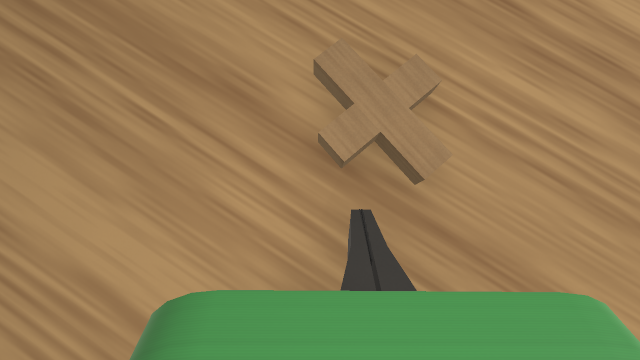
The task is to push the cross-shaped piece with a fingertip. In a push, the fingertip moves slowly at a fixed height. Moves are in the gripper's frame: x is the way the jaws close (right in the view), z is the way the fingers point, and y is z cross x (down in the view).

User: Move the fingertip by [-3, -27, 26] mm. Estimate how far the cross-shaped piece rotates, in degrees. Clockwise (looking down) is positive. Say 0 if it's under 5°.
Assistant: 21
